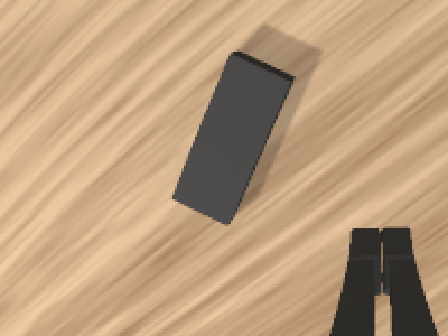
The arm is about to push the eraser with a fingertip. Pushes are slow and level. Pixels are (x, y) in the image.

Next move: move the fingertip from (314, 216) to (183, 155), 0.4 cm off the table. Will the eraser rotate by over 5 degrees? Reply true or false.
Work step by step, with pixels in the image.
In the image, it goes mostly left.
The center of mass is at (232, 138).
The push's line passes below the center of mass.
Pushing left, below the center of mass, turns it clockwise.
Answer: true
